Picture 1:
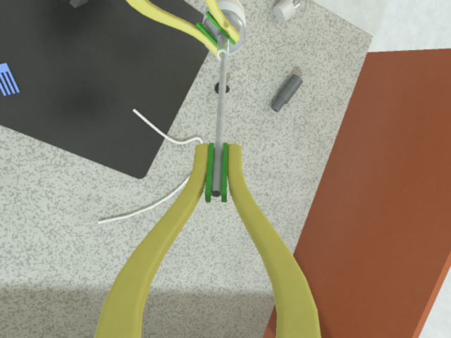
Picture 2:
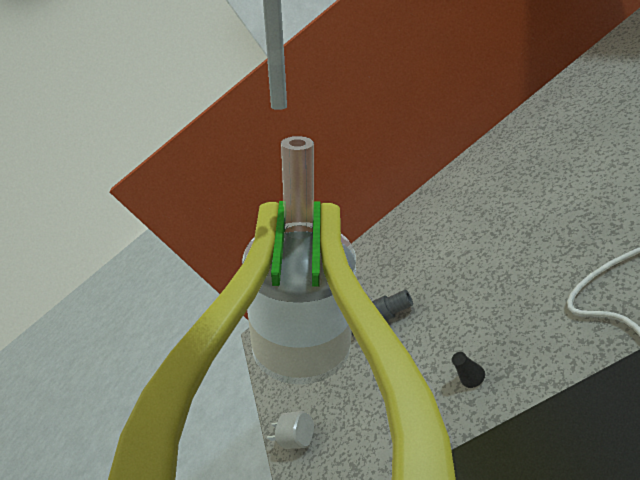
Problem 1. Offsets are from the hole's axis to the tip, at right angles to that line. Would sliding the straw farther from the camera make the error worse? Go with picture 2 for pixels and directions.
No
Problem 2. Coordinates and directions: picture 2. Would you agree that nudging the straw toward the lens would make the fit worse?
Yes
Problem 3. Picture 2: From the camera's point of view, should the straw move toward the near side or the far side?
Toward the far side.
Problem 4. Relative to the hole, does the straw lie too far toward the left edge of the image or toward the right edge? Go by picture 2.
It lies too far toward the left edge.
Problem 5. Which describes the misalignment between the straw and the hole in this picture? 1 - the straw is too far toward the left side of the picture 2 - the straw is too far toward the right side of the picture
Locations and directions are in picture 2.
1
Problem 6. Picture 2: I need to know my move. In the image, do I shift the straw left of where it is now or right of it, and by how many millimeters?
Right of it, 4.8 mm
